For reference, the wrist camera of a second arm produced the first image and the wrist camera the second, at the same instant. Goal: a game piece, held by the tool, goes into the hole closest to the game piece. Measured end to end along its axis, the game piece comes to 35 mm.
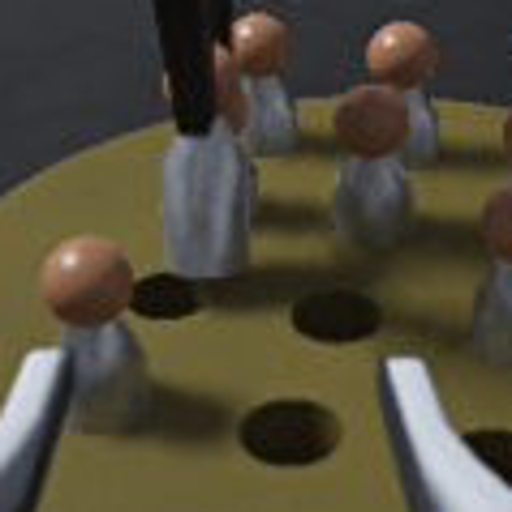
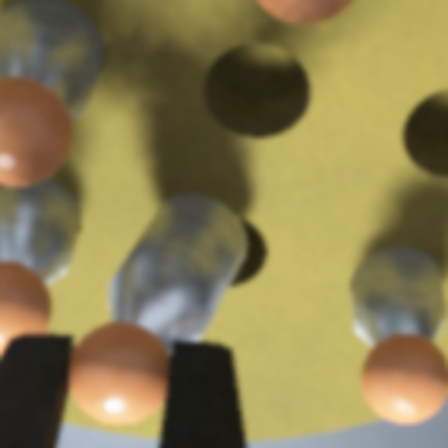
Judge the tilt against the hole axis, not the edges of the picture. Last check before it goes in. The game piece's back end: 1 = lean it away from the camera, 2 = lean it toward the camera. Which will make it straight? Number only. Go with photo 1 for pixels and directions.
2

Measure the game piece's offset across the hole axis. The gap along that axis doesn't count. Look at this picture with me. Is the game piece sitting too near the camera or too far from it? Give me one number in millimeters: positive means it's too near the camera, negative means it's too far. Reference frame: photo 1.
-1 mm

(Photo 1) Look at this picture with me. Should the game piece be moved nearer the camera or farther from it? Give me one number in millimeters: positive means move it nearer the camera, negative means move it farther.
+1 mm

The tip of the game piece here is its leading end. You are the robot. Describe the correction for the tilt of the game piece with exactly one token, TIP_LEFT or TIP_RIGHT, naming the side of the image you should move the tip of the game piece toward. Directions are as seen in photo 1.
TIP_RIGHT

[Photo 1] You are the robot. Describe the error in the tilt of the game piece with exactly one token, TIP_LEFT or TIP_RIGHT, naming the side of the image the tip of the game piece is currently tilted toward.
TIP_LEFT

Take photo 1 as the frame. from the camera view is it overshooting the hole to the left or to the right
to the right

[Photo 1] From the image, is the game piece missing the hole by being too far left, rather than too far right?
No

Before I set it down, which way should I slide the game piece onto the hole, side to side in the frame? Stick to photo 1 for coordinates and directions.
Left
